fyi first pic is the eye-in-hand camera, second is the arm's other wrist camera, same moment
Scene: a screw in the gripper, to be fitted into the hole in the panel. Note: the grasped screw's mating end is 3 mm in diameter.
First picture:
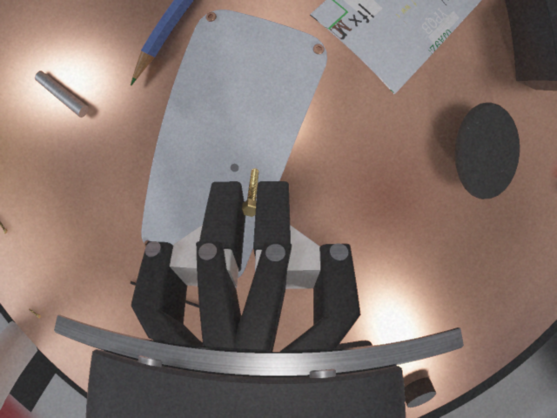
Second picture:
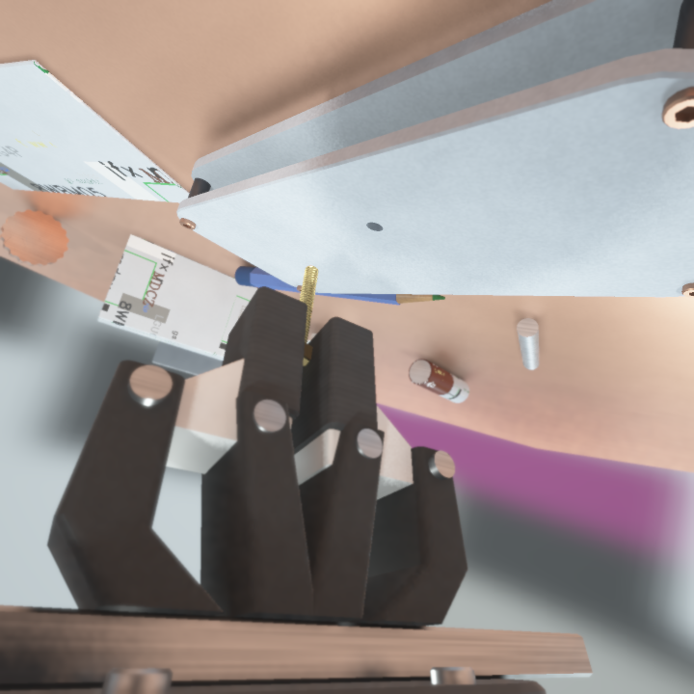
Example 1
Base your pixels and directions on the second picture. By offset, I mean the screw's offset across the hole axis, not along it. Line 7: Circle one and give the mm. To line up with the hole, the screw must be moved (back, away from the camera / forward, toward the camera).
Back, away from the camera, 2.5 mm
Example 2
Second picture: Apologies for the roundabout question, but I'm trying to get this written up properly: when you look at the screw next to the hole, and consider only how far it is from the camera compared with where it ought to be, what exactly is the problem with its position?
It's too close to the camera
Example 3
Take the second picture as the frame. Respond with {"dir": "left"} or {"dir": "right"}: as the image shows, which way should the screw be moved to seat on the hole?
{"dir": "right"}
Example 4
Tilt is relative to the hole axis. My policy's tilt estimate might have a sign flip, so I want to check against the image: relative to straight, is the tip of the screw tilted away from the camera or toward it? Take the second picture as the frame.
The tip is tilted away from the camera.
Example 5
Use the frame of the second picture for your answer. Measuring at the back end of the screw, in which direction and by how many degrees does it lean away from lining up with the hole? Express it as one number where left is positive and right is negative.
-7°
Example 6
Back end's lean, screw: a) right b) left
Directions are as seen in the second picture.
a
